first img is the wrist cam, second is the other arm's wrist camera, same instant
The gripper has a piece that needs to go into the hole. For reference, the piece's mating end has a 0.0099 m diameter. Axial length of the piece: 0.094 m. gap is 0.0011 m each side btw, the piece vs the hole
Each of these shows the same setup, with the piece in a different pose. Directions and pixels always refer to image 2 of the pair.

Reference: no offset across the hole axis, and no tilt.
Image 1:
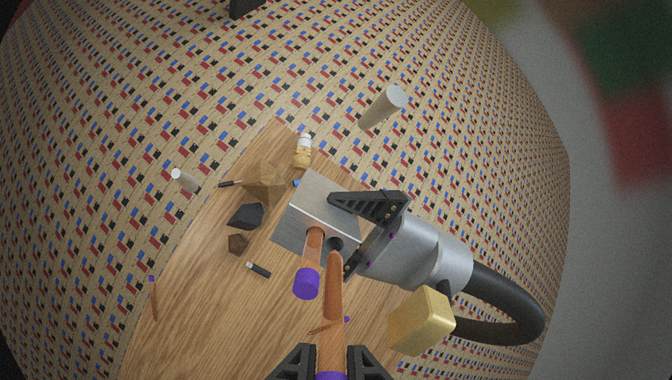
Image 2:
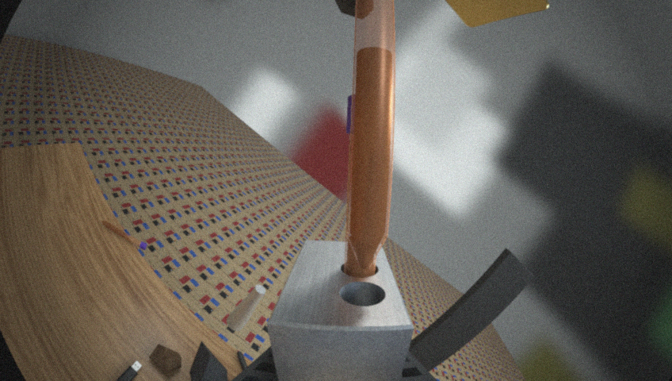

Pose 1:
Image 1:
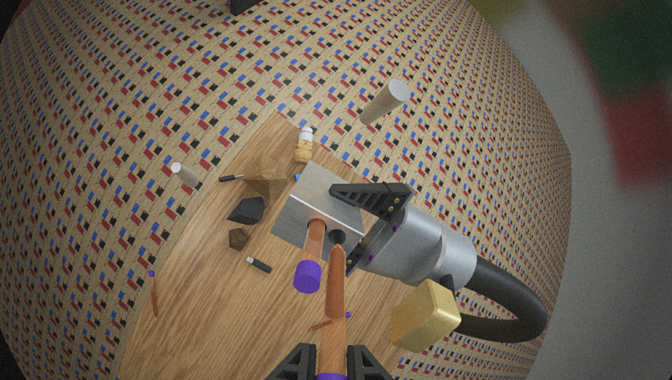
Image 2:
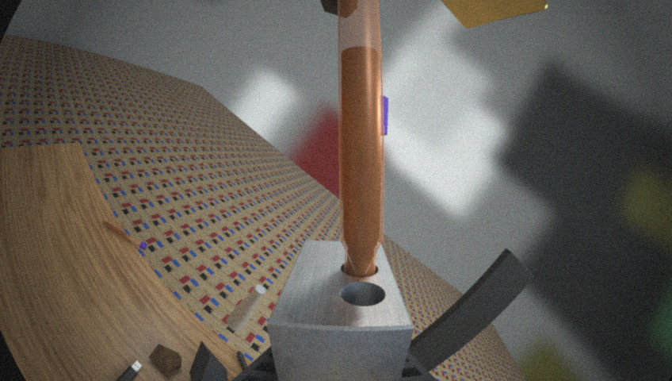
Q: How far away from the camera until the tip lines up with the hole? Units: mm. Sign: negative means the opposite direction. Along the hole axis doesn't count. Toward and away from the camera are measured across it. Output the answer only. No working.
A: 1.4
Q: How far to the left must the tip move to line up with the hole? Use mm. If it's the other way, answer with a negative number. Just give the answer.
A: -0.8
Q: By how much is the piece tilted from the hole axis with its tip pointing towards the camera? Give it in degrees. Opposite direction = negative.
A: -1
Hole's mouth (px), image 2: (362, 293)
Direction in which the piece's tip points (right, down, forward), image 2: [0.01, 0.99, 0.14]

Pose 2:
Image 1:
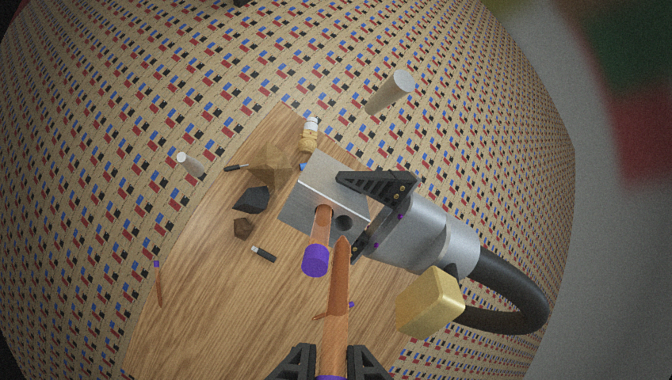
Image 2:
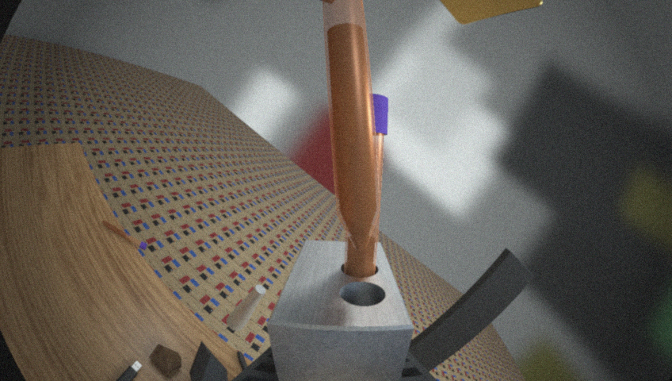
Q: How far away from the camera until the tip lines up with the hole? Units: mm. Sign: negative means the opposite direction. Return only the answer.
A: 0.7
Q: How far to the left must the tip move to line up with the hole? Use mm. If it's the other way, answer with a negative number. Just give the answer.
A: -1.3
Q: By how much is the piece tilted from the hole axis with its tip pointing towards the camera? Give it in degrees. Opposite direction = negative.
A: -2
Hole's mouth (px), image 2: (362, 293)
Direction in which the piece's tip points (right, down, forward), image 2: [0.07, 0.99, 0.15]
